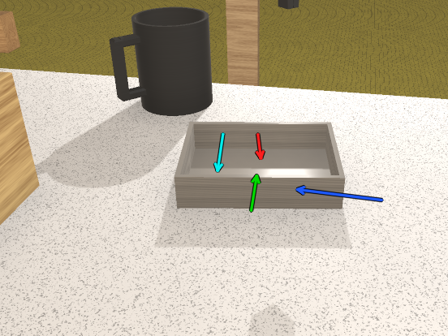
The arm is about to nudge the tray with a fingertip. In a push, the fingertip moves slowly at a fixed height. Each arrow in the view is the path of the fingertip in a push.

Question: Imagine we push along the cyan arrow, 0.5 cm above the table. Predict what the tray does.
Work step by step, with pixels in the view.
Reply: The push goes from [223, 133] to [217, 170].
In the view, it goes mostly down.
The center of mass is at [259, 167].
The push's line passes left of the center of mass.
Pushing down, left of the center of mass, turns it counterclockwise.
Answer: It slides, and turns counterclockwise by about 35° (seen from above).
